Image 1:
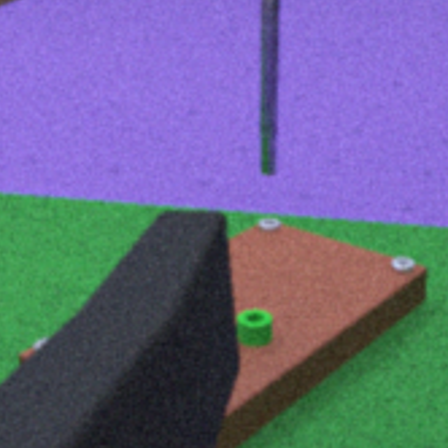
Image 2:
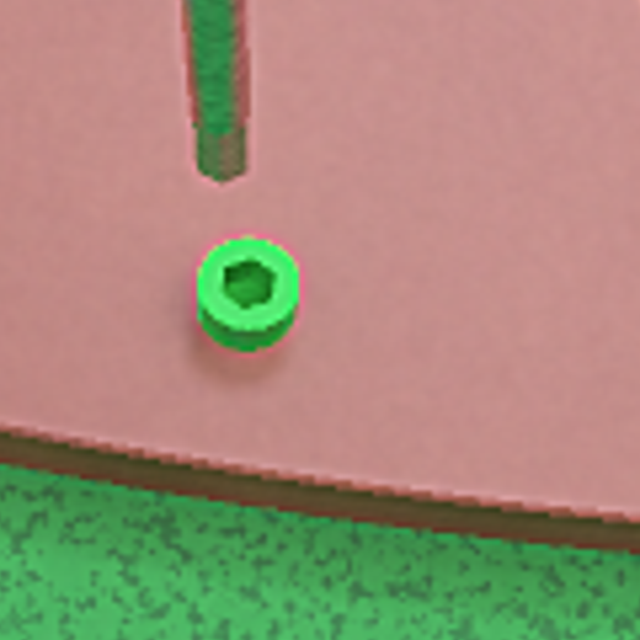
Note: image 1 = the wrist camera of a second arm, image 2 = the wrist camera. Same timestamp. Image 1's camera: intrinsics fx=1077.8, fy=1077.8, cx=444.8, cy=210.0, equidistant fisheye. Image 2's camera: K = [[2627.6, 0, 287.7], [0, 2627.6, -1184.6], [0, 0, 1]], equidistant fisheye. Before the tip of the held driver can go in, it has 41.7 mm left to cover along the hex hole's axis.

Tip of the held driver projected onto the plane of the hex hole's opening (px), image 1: (268, 328)
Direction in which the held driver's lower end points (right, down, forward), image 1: [-0.07, 0.90, 0.43]
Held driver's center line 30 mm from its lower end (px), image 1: (269, 51)
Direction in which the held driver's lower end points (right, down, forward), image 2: [0.00, 0.78, 0.62]
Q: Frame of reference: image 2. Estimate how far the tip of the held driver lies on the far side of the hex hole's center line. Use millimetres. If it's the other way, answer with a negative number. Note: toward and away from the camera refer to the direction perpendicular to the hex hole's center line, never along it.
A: -5.9
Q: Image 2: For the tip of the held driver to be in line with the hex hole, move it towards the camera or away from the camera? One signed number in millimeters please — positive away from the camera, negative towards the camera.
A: 5.9
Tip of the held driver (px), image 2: (222, 159)
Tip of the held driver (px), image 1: (268, 173)
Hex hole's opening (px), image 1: (254, 317)
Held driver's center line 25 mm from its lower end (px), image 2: (215, 18)
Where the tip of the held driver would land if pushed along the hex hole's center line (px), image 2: (211, 342)
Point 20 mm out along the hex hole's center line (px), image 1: (254, 246)
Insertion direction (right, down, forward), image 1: [-0.07, 0.92, 0.39]
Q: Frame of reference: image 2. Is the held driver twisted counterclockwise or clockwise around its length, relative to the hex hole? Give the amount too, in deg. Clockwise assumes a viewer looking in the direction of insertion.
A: Hard to tell from this view: probably between 2° counterclockwise and 31° counterclockwise. A closer look or another angle would help.
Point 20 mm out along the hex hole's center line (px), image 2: (256, 199)
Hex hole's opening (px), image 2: (248, 283)
